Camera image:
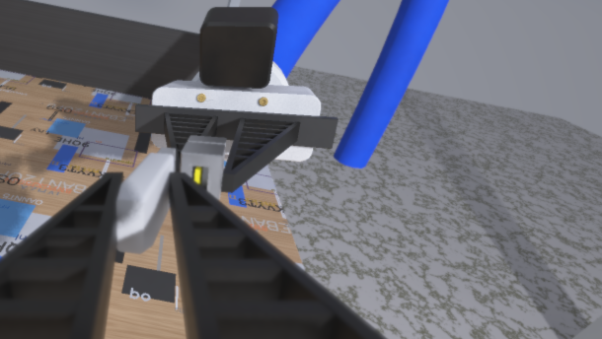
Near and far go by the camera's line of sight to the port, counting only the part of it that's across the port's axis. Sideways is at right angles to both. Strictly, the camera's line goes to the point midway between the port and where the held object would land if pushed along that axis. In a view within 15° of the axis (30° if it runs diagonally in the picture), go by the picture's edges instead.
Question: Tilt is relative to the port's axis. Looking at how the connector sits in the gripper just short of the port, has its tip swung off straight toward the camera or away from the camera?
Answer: Its tip has swung 2.2° away from the camera.
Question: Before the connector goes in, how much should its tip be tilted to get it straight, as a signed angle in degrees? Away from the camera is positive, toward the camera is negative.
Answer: -2.2°
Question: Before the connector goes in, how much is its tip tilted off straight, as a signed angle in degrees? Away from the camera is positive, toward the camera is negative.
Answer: +2.2°
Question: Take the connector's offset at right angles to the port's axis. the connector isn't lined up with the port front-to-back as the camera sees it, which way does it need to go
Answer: back, away from the camera
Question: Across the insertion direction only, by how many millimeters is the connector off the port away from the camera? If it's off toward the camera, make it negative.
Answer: -1 mm
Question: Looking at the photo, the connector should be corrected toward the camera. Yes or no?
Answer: No
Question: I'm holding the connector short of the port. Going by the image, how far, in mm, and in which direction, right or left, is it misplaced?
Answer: 11 mm, left
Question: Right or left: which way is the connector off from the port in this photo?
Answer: It's off to the left.
